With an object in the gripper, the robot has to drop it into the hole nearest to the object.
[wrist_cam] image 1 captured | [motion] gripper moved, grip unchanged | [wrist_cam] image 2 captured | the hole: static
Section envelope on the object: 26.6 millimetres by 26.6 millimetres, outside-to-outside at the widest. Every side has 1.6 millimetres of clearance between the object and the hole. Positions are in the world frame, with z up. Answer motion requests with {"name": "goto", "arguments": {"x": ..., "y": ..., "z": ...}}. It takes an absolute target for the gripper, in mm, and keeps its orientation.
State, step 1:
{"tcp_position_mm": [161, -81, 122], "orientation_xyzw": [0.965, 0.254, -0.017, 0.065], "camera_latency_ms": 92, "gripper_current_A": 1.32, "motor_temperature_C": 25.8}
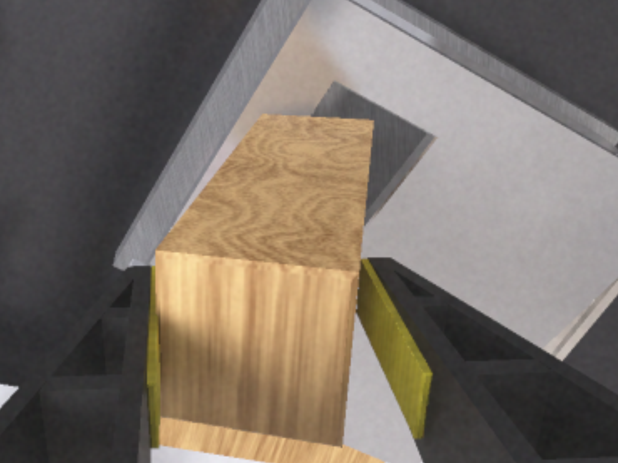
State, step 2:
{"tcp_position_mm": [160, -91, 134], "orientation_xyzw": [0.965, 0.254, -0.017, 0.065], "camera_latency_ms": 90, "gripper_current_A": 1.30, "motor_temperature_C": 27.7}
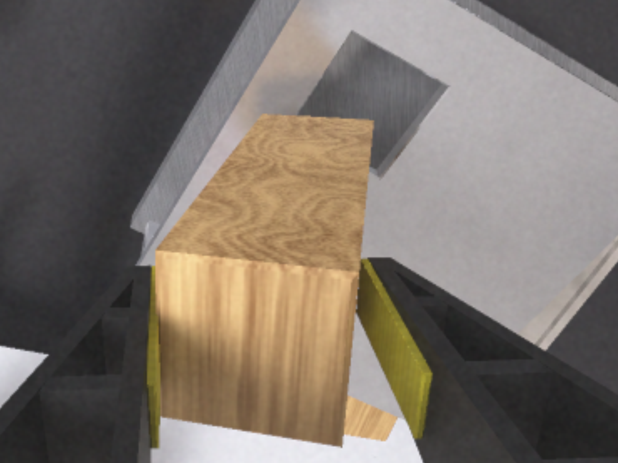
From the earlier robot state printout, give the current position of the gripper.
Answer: [160, -91, 134]
